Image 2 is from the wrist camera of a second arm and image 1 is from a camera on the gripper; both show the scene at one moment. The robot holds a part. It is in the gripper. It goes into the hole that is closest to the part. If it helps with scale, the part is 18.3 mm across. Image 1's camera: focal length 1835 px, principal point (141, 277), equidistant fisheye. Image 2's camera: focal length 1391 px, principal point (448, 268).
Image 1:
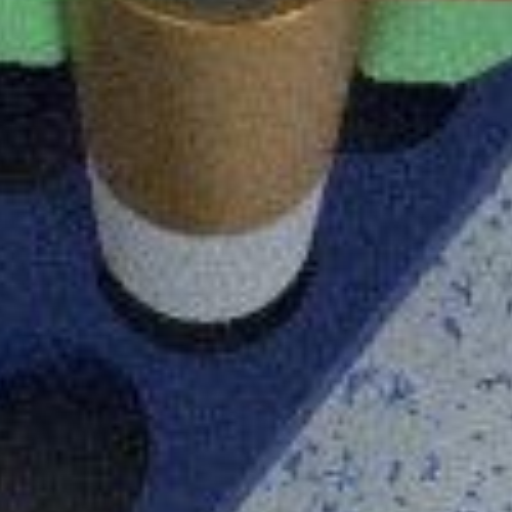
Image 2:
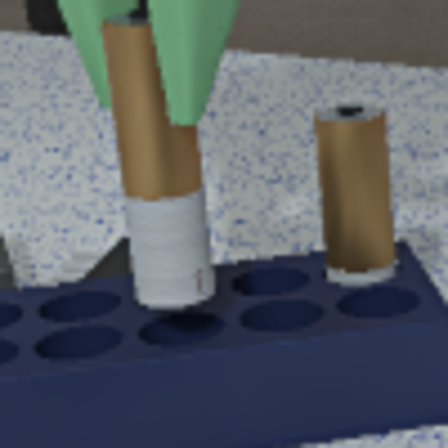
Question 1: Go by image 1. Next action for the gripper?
It's lined up and straight, so slide it straight in.
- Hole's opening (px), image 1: (204, 243)
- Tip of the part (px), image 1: (205, 218)
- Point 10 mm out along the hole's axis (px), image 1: (205, 212)
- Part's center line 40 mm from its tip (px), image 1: (213, 43)
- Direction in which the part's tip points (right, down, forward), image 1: [0.02, 0.25, 0.97]
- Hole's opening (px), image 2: (181, 328)
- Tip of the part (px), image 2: (176, 294)
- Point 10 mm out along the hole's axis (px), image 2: (176, 289)
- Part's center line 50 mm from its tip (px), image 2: (151, 84)
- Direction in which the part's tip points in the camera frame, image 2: [0.05, 0.94, 0.35]
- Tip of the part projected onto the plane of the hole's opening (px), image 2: (181, 328)
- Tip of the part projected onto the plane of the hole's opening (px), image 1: (204, 245)

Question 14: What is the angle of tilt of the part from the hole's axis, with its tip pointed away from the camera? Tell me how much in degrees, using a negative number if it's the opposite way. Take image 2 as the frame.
0

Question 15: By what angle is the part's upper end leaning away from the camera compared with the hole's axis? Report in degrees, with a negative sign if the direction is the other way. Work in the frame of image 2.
0
